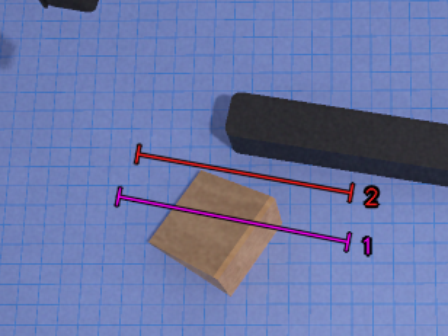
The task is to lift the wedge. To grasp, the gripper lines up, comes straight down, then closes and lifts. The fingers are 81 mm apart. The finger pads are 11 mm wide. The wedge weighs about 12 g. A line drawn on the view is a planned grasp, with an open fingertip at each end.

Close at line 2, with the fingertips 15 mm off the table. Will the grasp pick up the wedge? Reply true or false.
false
